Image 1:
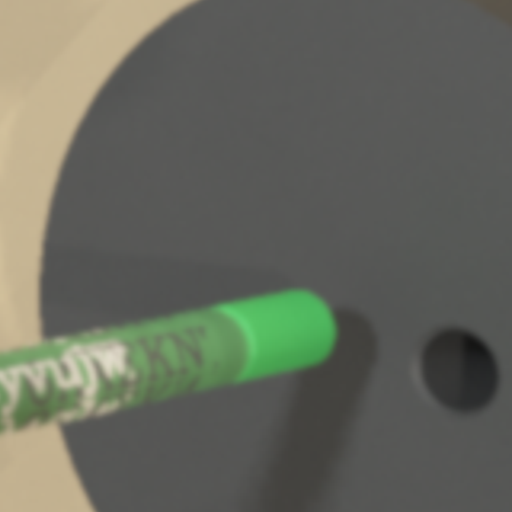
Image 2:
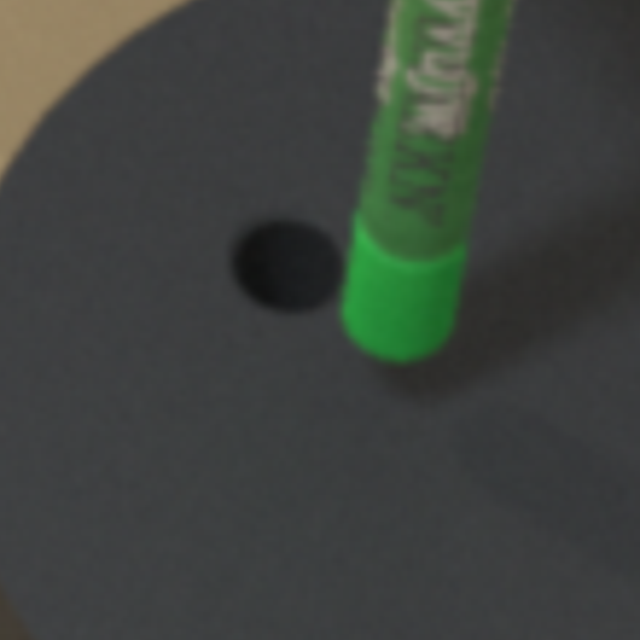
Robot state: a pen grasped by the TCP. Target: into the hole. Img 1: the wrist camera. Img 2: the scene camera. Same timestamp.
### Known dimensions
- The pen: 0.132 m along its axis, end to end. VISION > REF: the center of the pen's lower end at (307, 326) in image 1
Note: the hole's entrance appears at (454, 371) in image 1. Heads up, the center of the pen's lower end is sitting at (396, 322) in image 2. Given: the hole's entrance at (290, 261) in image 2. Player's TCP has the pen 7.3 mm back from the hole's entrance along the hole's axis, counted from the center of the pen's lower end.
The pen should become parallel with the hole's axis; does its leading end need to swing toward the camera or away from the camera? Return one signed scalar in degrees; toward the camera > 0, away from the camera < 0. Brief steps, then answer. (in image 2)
Leading end at (396, 322)
30 mm back along its center line: (439, 75)
If it were straight, that would be at (448, 87)
The difference has a component of 10.1 px away from the camera
At about 11.67 px/mm, that's 10.1 / 11.67 = 0.9 mm
Its rear end leans asin(0.9 / 30) = 2° that way, so its leading end points toward the camera
So: -2
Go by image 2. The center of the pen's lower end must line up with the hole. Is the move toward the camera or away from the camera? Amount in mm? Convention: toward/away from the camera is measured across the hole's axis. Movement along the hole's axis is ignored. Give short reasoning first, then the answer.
Image 2: leading end at (396, 322), hole at (290, 261)
Image 1: leading end at (307, 326), hole at (454, 371)
Let g be the gap along the axis, d the offset away from image 2's camera, and s the offset to the right in image 2
s ≈ 8.7 mm
In image 2 it looks -2.9 mm out along the axis: 0.56 g + 0.83 d - 0.01 s = -2.9
In image 1 it looks -7.8 mm across the axis (down is positive): 1.0 d + 0.06 s = -7.8
Solving: g = 7.3 mm, d = -8.3 mm
So: Away, 8.3 mm
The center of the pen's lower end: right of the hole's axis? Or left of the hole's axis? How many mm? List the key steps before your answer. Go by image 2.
Leading end at (396, 322), hole at (290, 261)
Gap along the axis ≈ 7.3 mm
Pushed straight in, it lands at (384, 375)
Its miss has a component of 115.6 px right
Scale that way ≈ 13.36 px/mm
Offset = 115.6 / 13.36 = 8.7 mm
So: Right, 8.7 mm
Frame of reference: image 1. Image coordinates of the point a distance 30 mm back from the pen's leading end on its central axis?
(90, 373)
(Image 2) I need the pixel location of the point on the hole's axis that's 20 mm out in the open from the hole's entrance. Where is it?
(319, 110)
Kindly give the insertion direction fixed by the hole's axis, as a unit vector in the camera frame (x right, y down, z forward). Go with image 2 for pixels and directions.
[-0.03, 0.52, 0.86]
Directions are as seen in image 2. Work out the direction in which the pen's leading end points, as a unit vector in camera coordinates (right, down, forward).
[-0.01, 0.54, 0.84]
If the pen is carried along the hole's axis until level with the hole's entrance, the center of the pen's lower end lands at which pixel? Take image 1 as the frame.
(357, 317)
